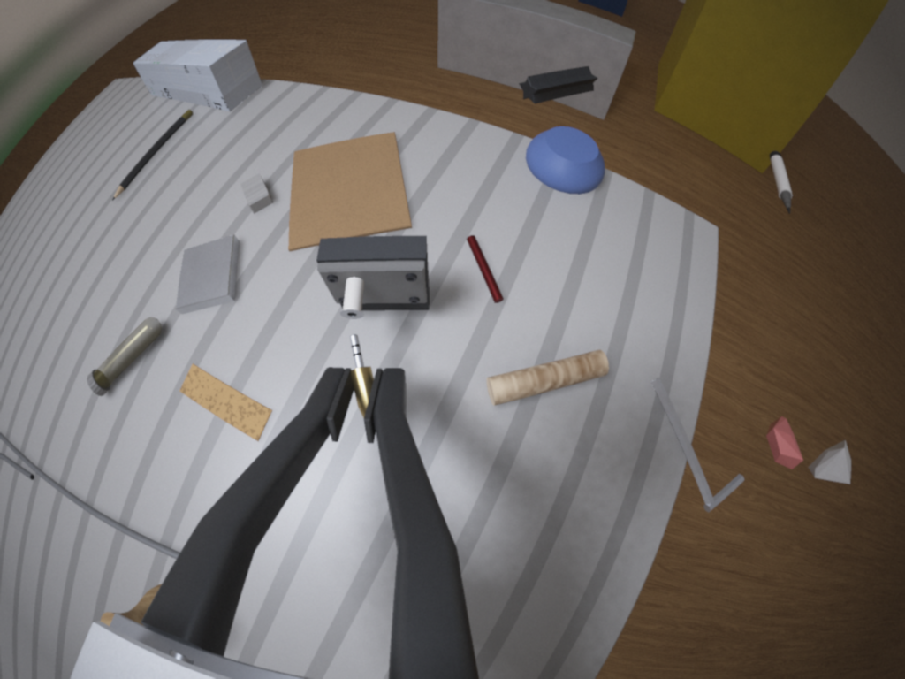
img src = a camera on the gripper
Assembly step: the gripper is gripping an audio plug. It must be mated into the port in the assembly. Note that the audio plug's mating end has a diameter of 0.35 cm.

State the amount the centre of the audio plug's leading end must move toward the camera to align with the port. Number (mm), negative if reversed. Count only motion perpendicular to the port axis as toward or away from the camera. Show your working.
Leading end at (353, 335), port at (351, 314)
Gap along the axis ≈ 8.1 mm
Pushed straight in, it lands at (355, 316)
Its miss has a component of 2.0 px away from the camera
Scale that way ≈ 0.95 px/mm
Offset = 2.0 / 0.95 = 2.1 mm
=> +2.1
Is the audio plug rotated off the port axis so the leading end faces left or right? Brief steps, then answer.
Leading end at (353, 335)
20 mm back along its center line: (363, 383)
If it were straight, that would be at (349, 383)
The difference has a component of 14.0 px right
At about 2.53 px/mm, that's 14.0 / 2.53 = 5.5 mm
Its back end leans asin(5.5 / 20) = 16° that way, so its leading end points left
=> Left
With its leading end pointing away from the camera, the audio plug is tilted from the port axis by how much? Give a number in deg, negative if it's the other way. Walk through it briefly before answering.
If it were straight, the audio plug would be seen about 70° from end-on
It's seen about 78° from end-on
Its back end leans 78 - 70 = 8° away from the camera, so its leading end points toward the camera
=> -8
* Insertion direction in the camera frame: [-0.01, -0.94, 0.35]
